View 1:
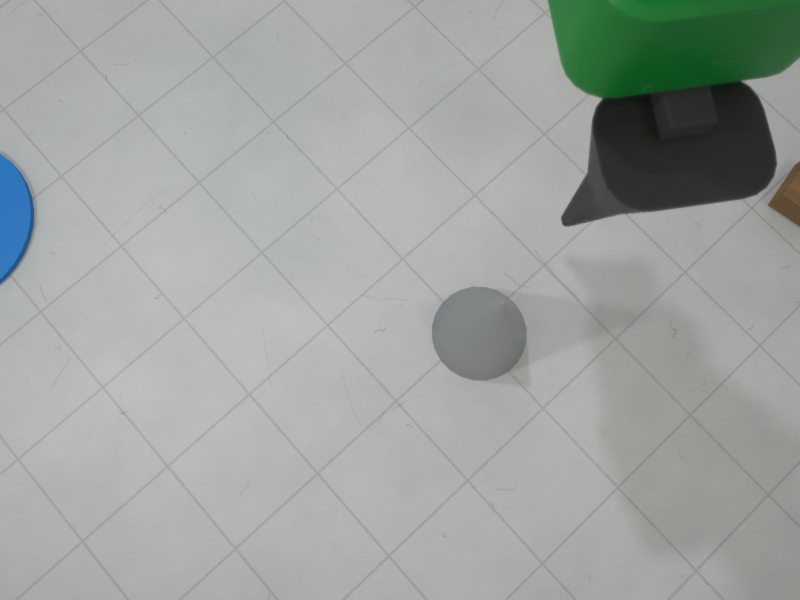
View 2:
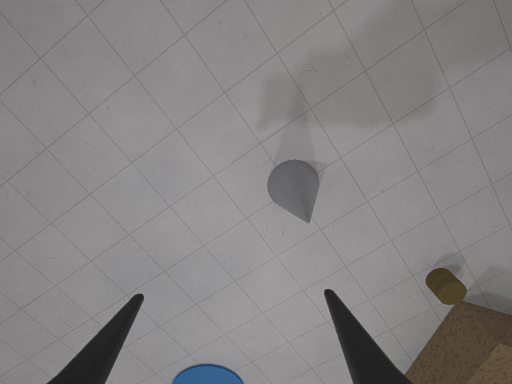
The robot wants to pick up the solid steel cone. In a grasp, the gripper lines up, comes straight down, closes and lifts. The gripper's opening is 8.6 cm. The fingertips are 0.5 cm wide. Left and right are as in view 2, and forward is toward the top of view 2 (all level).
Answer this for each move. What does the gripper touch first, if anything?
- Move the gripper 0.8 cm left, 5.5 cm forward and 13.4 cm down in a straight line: Nothing
